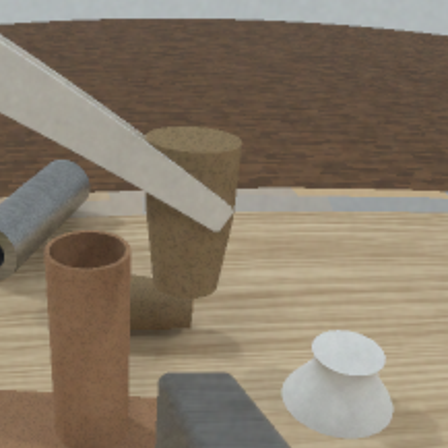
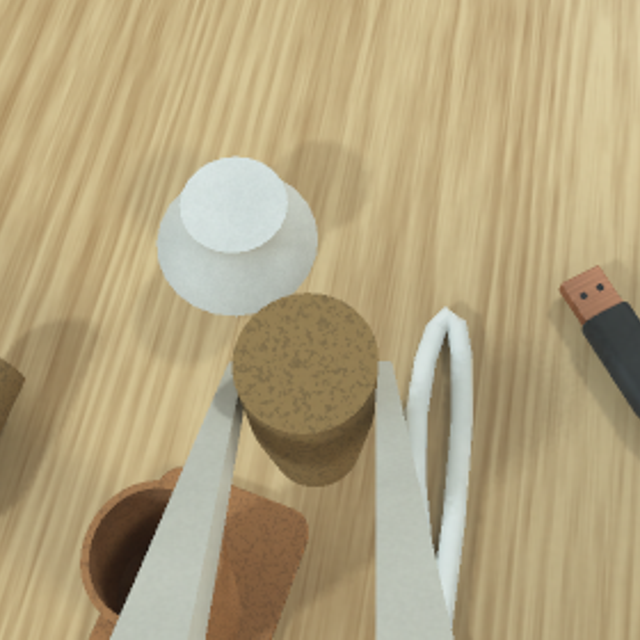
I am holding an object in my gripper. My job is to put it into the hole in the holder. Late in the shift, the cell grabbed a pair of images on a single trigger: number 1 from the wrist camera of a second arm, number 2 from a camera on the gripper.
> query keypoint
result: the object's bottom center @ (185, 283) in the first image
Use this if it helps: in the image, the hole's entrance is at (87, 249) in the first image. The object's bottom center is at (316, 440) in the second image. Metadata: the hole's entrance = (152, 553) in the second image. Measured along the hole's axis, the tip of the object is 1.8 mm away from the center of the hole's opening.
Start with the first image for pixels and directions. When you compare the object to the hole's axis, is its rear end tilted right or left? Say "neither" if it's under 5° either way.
neither
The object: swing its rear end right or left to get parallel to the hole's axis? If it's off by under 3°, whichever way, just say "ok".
ok
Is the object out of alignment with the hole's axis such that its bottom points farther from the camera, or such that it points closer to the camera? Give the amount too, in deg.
4° closer
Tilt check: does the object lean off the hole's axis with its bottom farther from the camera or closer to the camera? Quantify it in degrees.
4° closer
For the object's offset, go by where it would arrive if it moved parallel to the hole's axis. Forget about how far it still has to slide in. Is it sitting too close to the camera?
Yes
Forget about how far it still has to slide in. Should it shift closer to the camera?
No
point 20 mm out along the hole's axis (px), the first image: (85, 185)
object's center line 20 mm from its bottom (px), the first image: (189, 211)
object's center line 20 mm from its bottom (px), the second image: (311, 403)
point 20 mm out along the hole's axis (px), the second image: (139, 527)
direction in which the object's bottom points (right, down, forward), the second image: [0.00, 0.59, 0.81]
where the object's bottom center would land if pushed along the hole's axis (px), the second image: (316, 443)
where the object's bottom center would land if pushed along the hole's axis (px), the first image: (184, 289)
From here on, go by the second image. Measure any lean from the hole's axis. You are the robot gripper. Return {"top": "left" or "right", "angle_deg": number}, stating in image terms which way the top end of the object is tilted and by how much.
{"top": "left", "angle_deg": 3}
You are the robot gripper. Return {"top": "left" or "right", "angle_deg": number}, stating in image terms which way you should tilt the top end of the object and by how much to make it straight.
{"top": "right", "angle_deg": 3}
